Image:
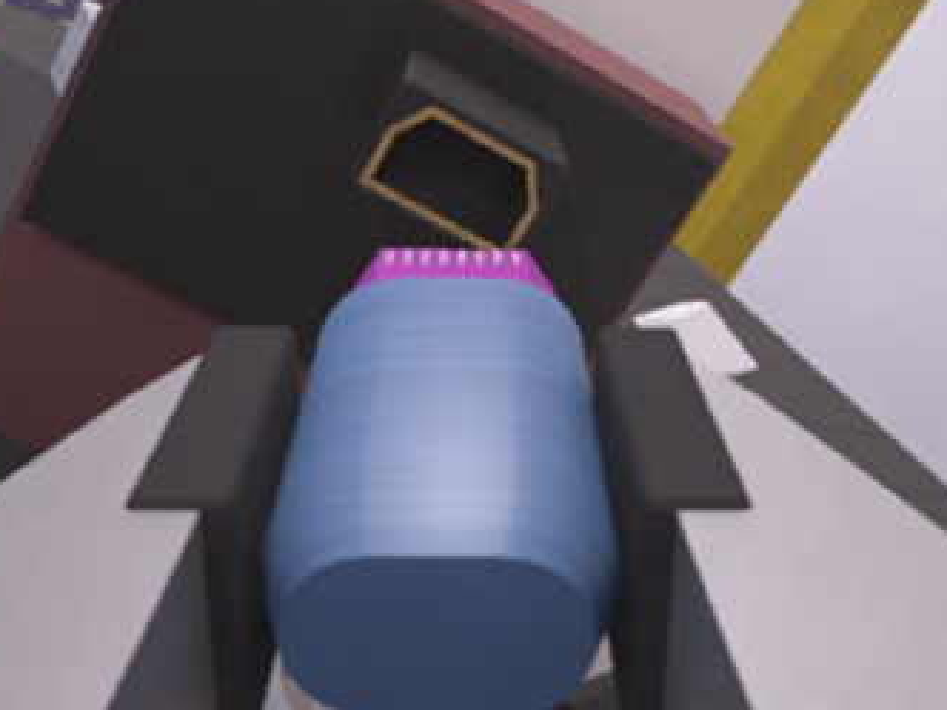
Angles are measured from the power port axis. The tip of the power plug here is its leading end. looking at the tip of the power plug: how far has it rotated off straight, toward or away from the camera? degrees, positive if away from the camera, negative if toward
-2°
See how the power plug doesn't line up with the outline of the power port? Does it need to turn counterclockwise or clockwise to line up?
clockwise
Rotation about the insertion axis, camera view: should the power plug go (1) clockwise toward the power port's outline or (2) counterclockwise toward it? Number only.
1
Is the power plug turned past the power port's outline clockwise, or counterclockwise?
counterclockwise
